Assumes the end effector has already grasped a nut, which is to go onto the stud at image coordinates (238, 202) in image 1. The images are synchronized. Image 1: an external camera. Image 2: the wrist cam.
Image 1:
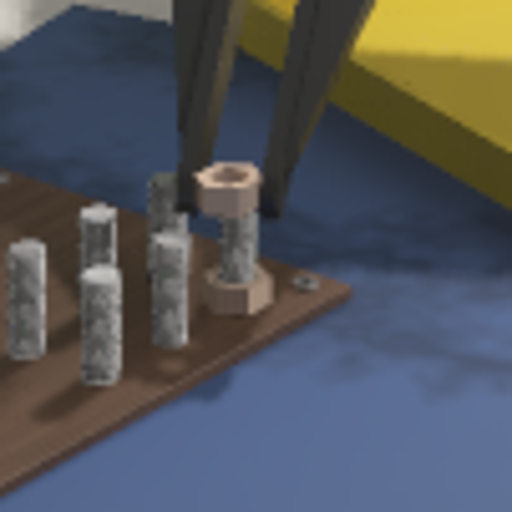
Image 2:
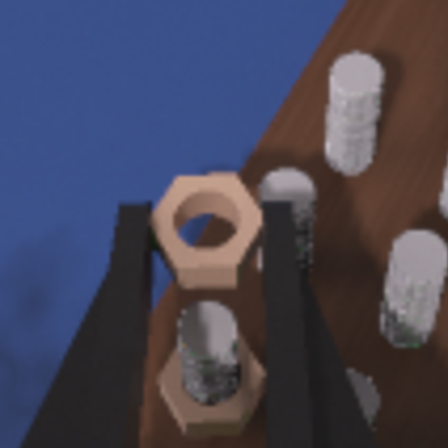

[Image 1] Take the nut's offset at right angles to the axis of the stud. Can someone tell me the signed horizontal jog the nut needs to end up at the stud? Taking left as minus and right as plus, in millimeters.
+1.5 mm

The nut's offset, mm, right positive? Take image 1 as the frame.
-1.5 mm

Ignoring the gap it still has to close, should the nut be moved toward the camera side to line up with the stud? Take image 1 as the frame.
No

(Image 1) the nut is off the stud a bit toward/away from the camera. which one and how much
toward, 7.4 mm

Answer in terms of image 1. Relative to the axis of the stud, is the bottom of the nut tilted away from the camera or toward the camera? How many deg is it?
toward, 1°
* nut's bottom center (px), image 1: [228, 205]
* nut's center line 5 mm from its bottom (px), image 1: [229, 176]
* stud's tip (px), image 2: [206, 328]
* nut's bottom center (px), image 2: [208, 242]
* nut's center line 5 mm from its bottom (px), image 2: [206, 220]
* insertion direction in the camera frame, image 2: [-0.03, 0.60, 0.80]
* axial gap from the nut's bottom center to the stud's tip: 3.0 mm
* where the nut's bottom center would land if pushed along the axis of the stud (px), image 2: [209, 255]
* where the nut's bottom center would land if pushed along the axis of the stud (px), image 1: [228, 222]
